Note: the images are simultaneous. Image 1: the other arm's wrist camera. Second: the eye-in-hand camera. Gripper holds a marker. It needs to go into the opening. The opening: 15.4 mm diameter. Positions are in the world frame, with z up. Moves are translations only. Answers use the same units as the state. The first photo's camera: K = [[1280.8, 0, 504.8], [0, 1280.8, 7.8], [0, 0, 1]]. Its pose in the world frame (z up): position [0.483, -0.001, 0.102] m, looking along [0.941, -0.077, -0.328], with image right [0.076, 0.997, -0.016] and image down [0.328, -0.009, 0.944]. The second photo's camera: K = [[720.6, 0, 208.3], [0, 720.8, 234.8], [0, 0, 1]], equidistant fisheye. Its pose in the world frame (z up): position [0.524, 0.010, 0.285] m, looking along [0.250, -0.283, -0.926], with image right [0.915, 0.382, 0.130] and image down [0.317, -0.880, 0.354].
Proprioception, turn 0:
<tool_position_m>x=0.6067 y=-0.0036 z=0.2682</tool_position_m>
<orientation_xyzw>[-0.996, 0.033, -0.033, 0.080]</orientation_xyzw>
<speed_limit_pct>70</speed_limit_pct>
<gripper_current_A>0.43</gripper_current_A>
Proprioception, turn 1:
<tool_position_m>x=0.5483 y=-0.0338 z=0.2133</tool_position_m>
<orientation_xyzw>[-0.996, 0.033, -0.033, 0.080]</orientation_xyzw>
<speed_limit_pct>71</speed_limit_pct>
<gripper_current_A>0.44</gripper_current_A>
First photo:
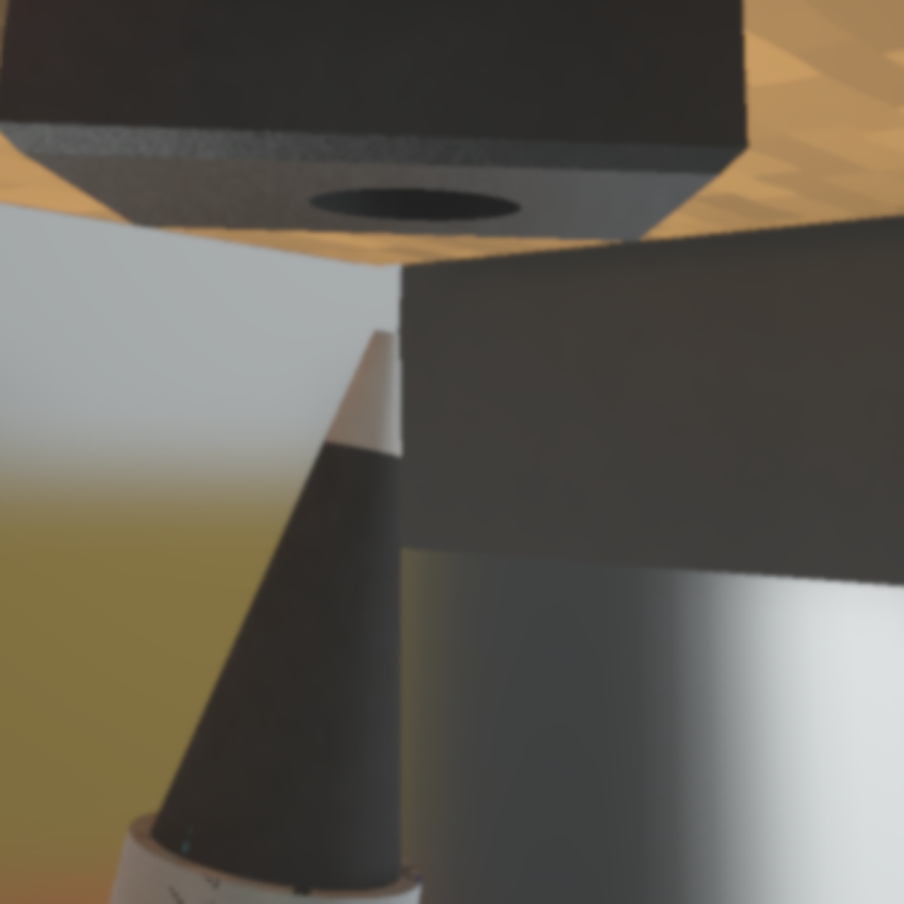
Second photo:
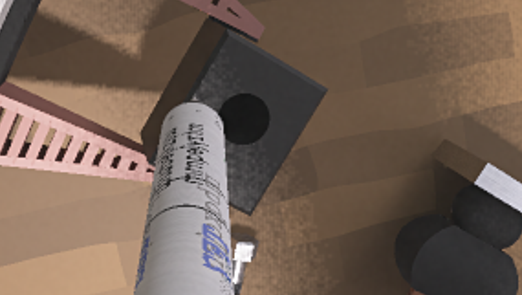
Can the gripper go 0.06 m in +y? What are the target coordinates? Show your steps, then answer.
Now at x=0.5483 y=-0.0338 z=0.2133
Move by x=0.0000 y=0.0600 z=0.0000
x: 0.5483 + 0.0000 = 0.5483
y: -0.0338 + 0.0600 = 0.0262
z: 0.2133 + 0.0000 = 0.2133
Answer: x=0.5483 y=0.0262 z=0.2133

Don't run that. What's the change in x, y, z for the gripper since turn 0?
x=-0.0584 y=-0.0302 z=-0.0549

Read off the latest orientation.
[-0.996, 0.033, -0.033, 0.080]

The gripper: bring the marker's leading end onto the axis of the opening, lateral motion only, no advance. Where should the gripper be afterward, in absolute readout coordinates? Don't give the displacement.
x=0.5658 y=-0.0351 z=0.2128
